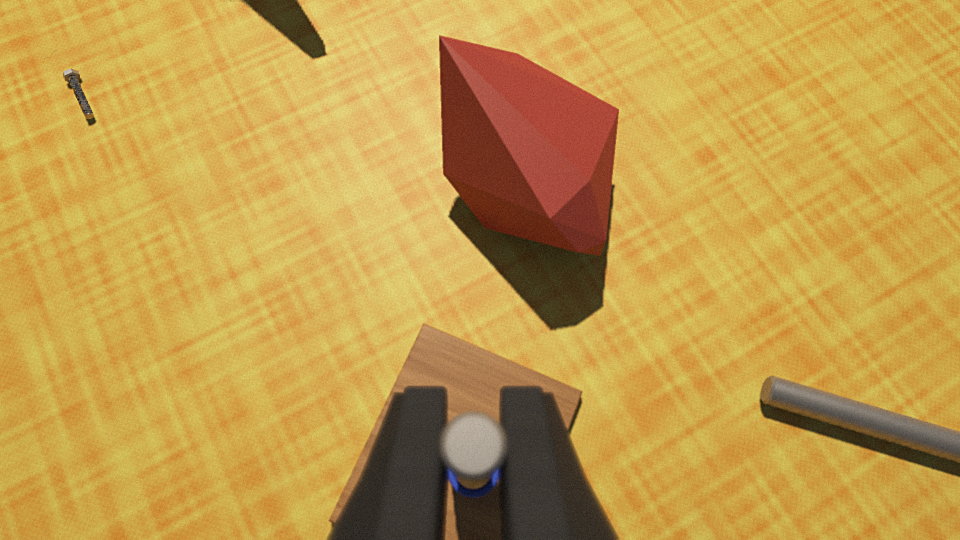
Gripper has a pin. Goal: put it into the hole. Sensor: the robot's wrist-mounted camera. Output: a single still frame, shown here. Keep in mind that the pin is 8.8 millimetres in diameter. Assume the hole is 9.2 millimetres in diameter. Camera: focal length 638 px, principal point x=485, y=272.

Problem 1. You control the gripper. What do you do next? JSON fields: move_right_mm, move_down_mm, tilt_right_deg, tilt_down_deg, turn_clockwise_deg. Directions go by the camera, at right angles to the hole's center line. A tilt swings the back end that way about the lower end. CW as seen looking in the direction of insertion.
{"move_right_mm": 0.1, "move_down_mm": -0.1, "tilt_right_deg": 0, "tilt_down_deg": 0, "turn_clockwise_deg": 0}

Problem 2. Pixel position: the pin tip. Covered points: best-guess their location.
x=473, y=470

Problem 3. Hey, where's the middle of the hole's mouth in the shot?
x=473, y=470

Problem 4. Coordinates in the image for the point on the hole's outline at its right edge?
x=491, y=470

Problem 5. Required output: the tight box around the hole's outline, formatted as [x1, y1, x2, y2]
[455, 451, 491, 489]

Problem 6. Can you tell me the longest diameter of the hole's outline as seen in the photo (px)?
38

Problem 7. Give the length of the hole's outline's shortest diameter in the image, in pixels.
36

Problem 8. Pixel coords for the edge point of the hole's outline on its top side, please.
x=473, y=451

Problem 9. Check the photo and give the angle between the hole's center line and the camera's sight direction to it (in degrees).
2

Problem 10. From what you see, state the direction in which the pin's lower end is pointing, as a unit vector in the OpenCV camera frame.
[-0.02, 0.33, 0.94]

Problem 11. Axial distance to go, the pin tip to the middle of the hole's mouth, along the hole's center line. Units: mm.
Unclear from nearly end-on: roughly 0 to 12 mm. A side view would help.

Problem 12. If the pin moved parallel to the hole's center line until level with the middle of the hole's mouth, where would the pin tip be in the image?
x=473, y=470
